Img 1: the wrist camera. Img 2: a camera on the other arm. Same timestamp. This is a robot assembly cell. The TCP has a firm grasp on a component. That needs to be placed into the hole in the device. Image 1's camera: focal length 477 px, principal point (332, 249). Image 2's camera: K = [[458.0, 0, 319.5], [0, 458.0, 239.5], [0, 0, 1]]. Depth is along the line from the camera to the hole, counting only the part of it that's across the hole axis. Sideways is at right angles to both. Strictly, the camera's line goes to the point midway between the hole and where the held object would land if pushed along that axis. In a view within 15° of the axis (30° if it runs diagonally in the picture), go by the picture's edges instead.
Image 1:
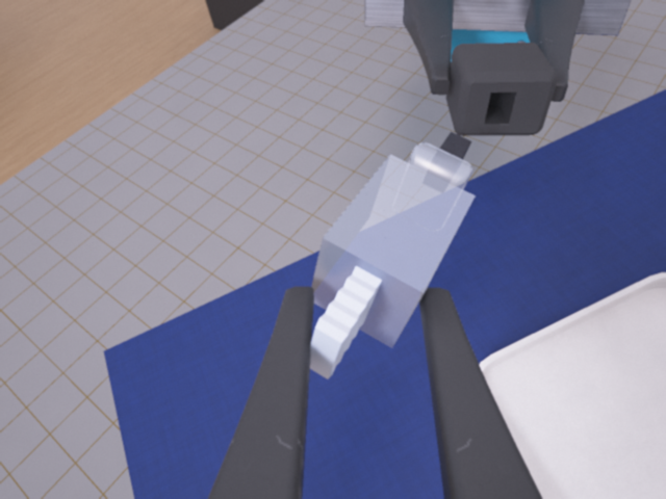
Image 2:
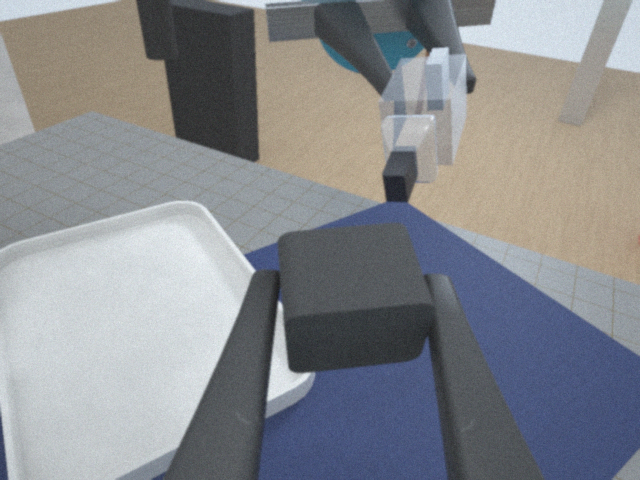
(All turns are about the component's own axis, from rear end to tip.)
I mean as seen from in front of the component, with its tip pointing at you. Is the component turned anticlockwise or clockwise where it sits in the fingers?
Anticlockwise
